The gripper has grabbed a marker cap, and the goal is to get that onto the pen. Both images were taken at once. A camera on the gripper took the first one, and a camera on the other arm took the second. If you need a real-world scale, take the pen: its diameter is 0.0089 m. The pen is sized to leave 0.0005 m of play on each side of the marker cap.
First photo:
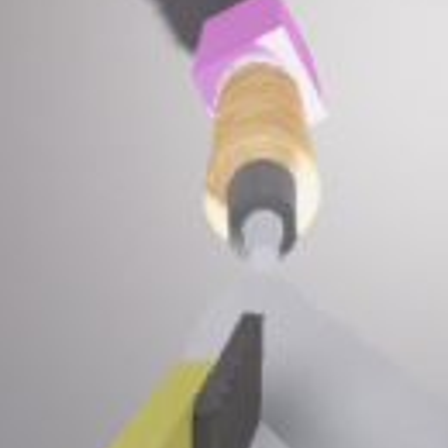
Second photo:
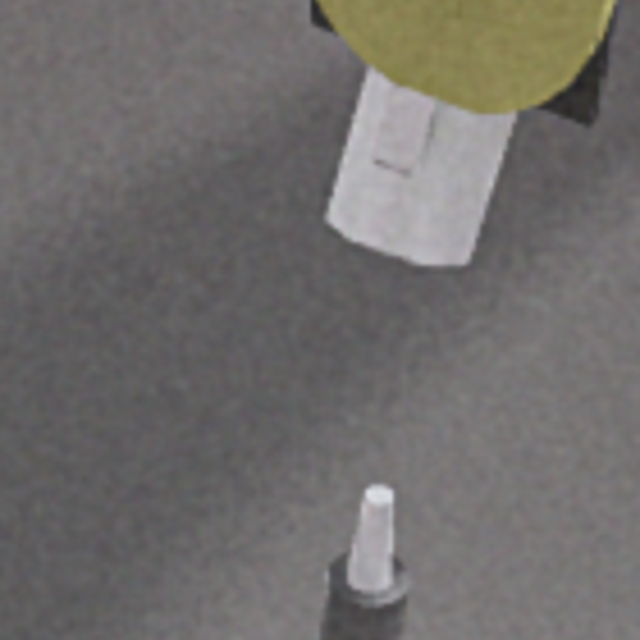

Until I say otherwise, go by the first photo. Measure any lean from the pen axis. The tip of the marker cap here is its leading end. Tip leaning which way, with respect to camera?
Toward the camera.
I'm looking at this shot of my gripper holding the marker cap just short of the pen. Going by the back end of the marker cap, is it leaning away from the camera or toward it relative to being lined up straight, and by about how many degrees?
Away from the camera, 3.1°
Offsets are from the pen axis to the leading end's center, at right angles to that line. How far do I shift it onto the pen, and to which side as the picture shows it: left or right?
1 mm to the right
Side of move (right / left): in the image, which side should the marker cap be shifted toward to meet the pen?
Right
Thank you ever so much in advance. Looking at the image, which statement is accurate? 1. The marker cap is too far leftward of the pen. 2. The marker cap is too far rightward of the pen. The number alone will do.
1
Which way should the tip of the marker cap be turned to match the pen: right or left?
Right
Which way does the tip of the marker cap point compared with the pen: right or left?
Left
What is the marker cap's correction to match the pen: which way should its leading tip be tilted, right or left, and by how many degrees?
Right, 22.6 degrees
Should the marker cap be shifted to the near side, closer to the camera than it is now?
No
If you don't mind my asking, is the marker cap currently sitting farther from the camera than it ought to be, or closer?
closer
